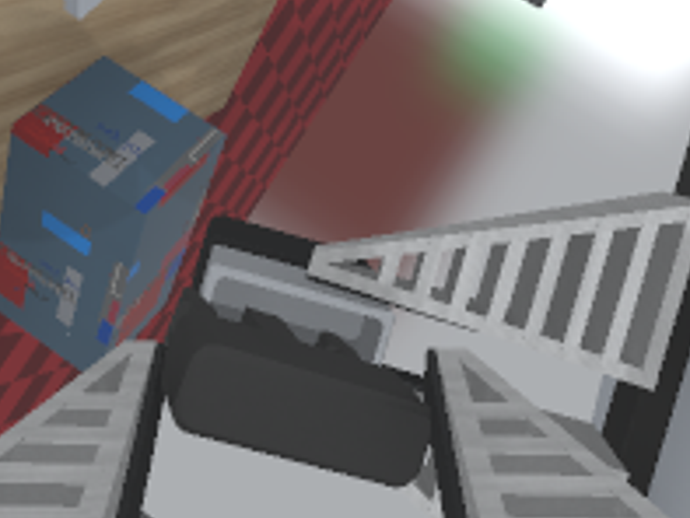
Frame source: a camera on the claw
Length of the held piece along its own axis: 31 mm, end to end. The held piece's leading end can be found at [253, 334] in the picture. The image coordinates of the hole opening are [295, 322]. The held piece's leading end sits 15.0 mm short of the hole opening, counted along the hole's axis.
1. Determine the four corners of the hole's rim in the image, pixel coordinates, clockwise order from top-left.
[218, 274], [385, 320], [371, 369], [203, 324]
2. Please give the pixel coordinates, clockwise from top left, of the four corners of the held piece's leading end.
[183, 286], [337, 334], [320, 380], [164, 335]
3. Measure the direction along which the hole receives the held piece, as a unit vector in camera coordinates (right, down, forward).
[-0.07, -0.04, 1.00]
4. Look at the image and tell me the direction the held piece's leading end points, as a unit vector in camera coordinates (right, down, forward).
[-0.26, -0.10, 0.96]
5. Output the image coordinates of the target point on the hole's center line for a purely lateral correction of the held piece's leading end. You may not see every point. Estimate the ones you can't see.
[301, 349]
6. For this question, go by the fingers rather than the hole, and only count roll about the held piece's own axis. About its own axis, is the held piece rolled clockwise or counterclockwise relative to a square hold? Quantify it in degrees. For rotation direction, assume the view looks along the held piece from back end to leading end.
20 degrees clockwise
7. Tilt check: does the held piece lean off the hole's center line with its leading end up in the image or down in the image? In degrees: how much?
3 degrees up
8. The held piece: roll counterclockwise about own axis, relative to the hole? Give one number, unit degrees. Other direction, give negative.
-5
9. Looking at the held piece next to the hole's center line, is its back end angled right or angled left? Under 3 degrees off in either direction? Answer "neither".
Right
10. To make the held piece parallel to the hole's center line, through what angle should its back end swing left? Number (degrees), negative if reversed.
11
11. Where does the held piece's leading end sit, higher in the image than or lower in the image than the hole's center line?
Higher
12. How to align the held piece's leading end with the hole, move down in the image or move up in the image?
Down
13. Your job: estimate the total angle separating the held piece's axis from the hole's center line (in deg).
12
